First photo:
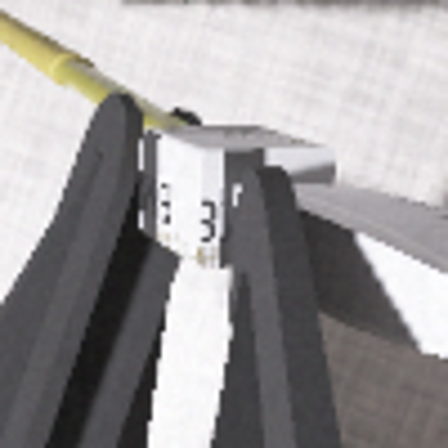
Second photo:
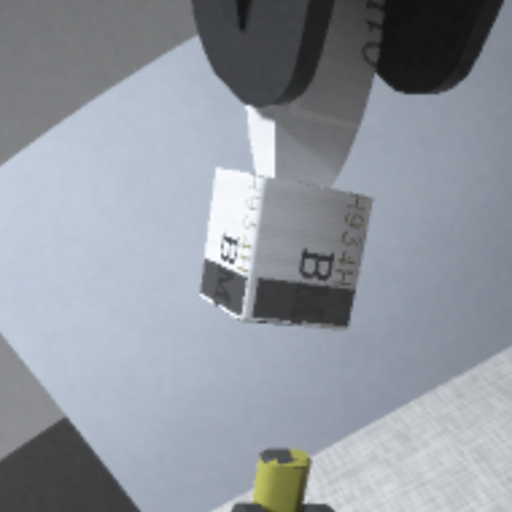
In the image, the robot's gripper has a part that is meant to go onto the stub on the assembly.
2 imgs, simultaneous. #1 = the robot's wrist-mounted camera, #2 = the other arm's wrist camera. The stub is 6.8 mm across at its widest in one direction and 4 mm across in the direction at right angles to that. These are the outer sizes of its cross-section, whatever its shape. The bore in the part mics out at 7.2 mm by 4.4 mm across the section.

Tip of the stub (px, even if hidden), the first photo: x=186, y=146
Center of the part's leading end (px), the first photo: x=201, y=177
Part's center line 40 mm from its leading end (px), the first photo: x=426, y=278
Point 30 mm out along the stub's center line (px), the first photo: x=282, y=211
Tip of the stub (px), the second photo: x=286, y=454
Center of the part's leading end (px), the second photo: x=272, y=312
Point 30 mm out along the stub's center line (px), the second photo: x=320, y=212
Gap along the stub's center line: 18.3 mm
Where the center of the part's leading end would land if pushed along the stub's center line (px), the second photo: x=254, y=455
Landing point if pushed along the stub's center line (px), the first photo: x=152, y=142

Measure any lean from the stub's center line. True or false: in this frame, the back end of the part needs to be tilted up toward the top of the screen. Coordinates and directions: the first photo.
False

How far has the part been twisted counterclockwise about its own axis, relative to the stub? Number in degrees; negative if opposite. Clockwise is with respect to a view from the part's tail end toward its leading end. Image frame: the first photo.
14

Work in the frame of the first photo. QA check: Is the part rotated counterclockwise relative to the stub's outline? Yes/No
Yes

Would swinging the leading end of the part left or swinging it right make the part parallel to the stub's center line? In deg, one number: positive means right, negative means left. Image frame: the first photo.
6

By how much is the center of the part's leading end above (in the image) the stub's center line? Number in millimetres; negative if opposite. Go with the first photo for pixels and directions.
0.7

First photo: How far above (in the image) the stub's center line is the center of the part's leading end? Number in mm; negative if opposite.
0.7

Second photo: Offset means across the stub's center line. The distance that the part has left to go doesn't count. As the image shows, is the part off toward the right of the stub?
No
